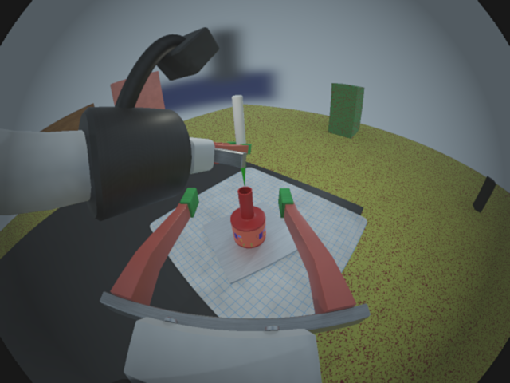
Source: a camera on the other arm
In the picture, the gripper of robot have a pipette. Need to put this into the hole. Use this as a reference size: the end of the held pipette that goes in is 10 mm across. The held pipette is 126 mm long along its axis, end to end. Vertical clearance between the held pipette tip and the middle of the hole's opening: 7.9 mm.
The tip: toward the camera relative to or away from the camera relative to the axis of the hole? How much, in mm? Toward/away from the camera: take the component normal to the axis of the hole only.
Hard to tell from this view: probably between 4.0 mm toward and 7.0 mm away. A closer look or another angle would help.
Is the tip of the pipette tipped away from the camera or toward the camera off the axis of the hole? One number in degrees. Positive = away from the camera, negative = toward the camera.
0
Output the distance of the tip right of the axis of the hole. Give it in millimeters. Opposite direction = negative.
0.7
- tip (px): (244, 185)
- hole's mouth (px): (244, 190)
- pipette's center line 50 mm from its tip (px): (241, 154)
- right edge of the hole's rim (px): (250, 189)
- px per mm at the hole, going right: 0.7
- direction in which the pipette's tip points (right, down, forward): [0.05, 0.80, 0.59]
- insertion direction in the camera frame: [0.05, 0.80, 0.59]
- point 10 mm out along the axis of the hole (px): (244, 184)
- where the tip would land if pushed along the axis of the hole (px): (245, 190)
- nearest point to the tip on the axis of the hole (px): (244, 186)
